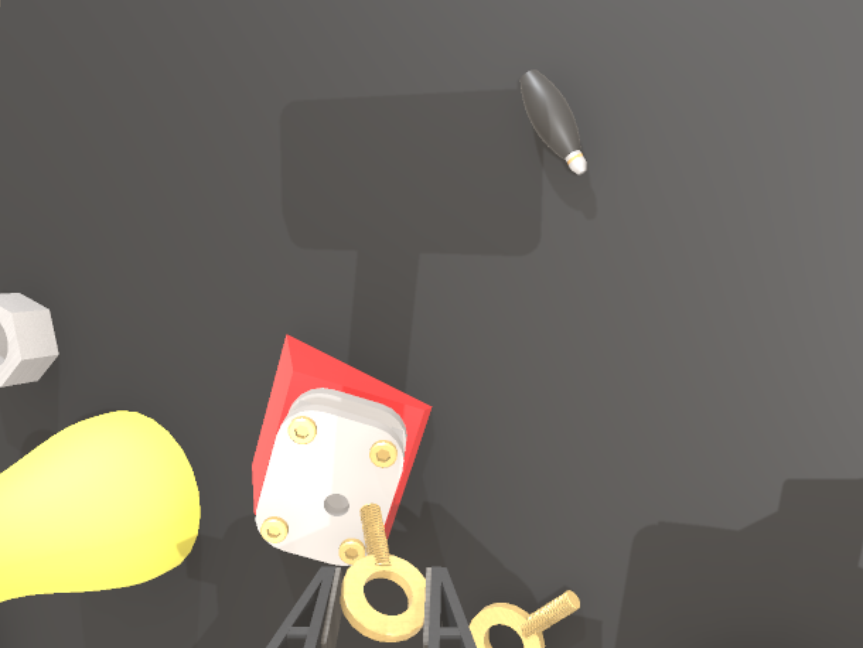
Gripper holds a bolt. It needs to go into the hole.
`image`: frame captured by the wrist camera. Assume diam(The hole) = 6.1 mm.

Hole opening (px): (336, 505)
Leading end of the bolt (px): (369, 509)
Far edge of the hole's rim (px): (333, 516)
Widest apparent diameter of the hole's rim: 26 px
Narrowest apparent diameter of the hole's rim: 23 px
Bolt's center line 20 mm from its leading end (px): (384, 583)
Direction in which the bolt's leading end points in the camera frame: [-0.22, -0.71, 0.67]
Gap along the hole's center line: 4.0 mm
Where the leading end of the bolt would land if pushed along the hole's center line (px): (371, 501)
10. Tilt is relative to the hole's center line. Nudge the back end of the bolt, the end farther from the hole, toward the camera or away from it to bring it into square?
Toward the camera
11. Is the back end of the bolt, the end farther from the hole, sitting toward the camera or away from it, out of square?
Away from it
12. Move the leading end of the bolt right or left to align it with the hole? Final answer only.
Left
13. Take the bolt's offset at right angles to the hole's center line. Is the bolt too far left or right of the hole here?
right
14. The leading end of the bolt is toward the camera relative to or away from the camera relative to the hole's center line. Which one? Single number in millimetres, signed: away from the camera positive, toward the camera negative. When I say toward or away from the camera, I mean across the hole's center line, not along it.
-3.1
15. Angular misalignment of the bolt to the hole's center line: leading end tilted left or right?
Left
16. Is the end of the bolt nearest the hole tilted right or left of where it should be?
left
